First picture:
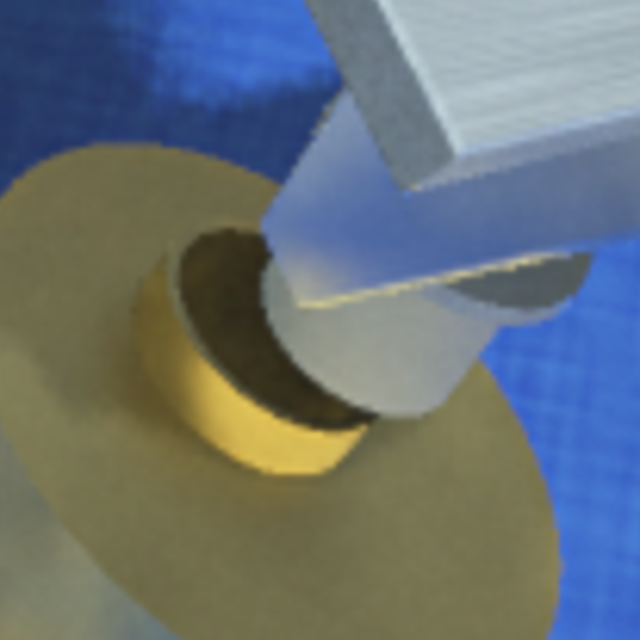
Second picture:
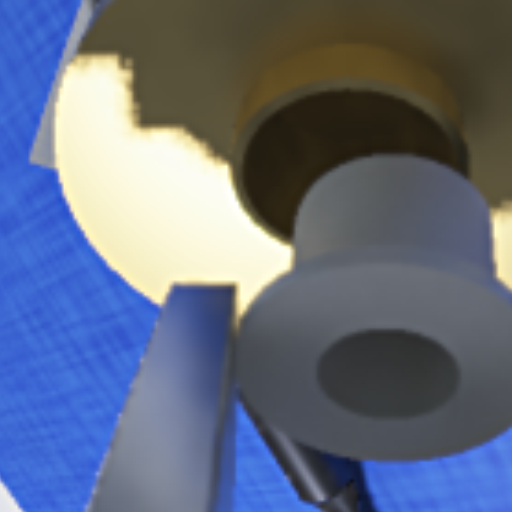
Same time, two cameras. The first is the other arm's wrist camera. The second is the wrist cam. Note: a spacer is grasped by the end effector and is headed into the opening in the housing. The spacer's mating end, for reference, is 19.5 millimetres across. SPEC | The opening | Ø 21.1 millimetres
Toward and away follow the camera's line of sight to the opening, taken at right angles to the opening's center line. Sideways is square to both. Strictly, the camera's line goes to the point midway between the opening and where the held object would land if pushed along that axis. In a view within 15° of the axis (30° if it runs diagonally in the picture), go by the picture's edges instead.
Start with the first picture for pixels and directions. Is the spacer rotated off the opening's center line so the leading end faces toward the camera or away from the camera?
away

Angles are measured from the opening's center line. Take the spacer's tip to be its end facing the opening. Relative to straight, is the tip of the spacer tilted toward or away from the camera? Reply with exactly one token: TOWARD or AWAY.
AWAY

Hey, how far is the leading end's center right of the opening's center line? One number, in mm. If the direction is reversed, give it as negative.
6

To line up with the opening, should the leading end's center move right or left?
left
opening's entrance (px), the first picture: [279, 322]
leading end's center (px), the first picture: [360, 326]
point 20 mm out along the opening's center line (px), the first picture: [401, 175]
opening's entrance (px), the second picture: [349, 176]
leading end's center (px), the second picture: [394, 234]
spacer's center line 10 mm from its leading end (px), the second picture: [391, 306]
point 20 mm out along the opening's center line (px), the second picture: [351, 334]
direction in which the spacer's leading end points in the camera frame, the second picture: [0.07, -0.78, 0.62]
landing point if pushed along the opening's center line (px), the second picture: [393, 210]
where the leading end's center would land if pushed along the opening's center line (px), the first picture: [339, 350]
